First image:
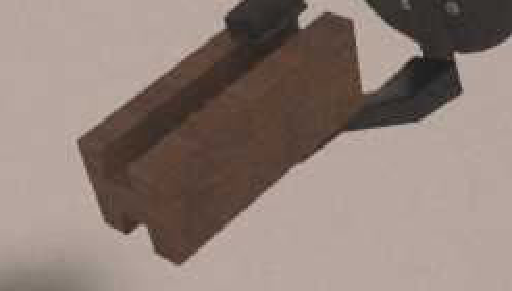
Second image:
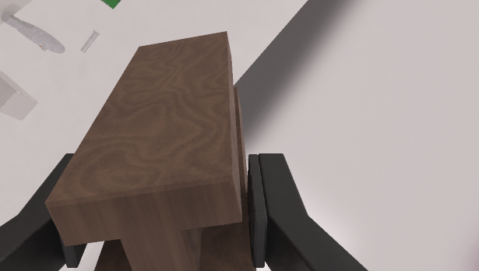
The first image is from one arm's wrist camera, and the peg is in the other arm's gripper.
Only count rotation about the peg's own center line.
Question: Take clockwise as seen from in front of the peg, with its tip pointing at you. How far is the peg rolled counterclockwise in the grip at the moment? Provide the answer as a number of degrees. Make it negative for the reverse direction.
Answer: -10
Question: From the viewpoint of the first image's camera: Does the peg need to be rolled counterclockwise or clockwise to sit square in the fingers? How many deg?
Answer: 10 deg counterclockwise
